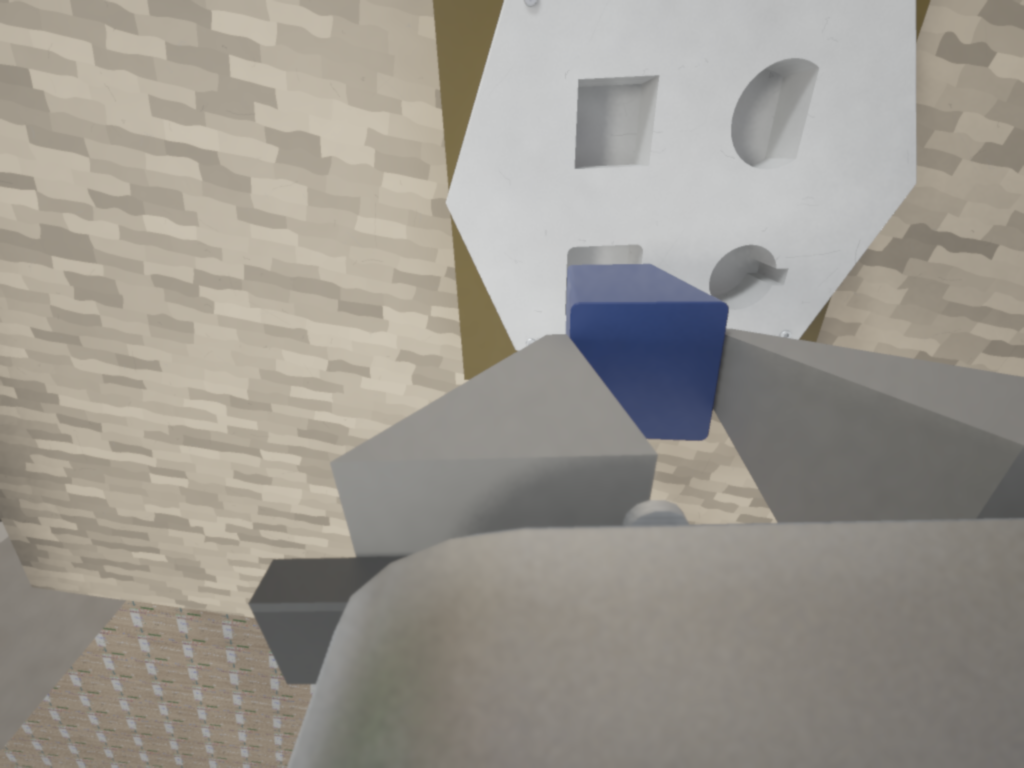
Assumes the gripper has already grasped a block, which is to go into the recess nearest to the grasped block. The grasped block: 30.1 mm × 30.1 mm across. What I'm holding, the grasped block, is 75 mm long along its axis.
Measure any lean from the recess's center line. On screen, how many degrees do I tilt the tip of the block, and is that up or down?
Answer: 7°, up

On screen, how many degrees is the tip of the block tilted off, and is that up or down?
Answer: 7°, down

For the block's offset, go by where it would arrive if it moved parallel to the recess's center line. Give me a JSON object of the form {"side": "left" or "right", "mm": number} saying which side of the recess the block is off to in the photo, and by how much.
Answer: {"side": "left", "mm": 7.2}

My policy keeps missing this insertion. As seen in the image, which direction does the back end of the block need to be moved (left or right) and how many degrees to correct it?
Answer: Right, 8 degrees

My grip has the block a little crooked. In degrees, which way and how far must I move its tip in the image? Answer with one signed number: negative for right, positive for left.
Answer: 8°

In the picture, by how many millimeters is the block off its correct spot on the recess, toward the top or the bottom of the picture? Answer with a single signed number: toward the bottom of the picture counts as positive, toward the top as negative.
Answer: -2.8 mm

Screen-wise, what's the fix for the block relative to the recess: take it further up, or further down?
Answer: Take it further down on the screen.

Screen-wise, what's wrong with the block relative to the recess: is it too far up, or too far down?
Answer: It's too far up on the screen.
